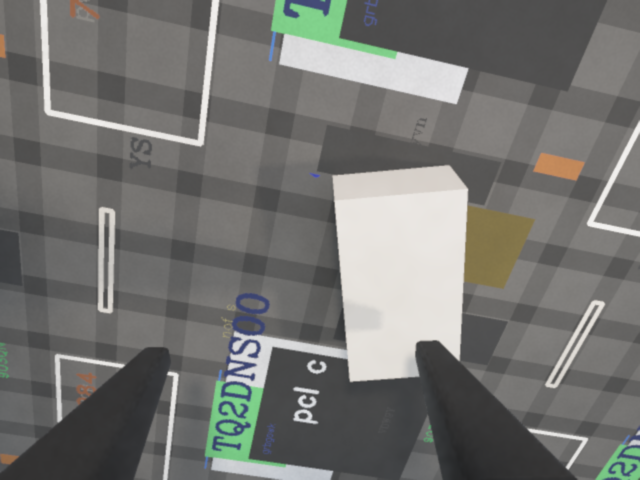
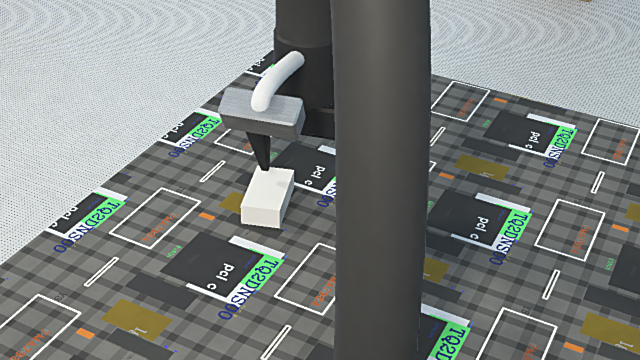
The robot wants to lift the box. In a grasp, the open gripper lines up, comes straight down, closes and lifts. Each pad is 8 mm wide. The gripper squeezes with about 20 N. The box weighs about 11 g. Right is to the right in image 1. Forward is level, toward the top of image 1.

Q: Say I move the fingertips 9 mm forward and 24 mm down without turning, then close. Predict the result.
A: A finger hits the box on the way in.

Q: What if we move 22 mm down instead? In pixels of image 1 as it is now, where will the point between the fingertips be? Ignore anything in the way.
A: [295, 307]

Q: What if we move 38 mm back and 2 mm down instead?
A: [295, 440]
